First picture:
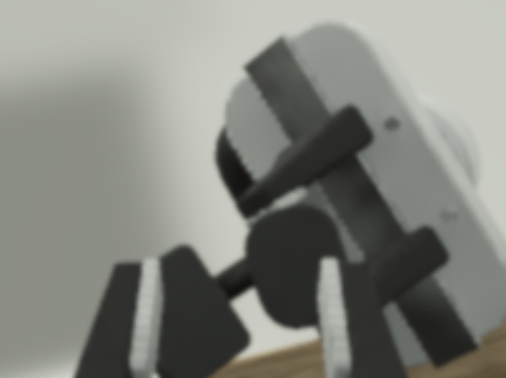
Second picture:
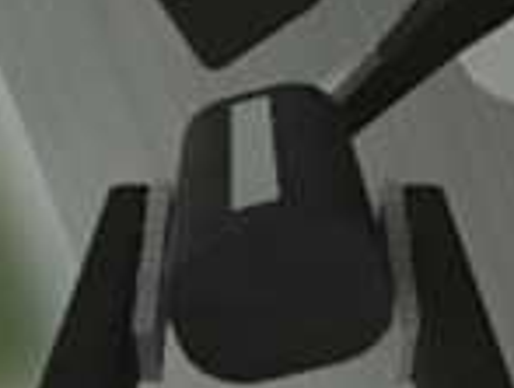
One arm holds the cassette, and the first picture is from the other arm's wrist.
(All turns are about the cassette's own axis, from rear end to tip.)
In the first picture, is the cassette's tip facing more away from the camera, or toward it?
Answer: Toward
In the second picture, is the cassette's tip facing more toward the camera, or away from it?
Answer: Away
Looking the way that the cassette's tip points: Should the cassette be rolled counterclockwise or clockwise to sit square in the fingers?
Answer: Clockwise
